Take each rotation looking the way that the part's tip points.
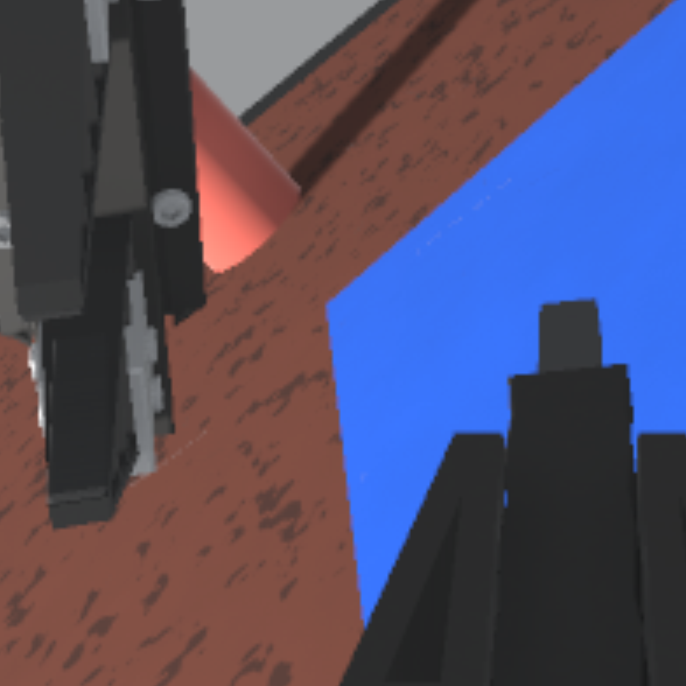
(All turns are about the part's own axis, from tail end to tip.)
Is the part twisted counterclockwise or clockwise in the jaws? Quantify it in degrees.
counterclockwise, 6.8°
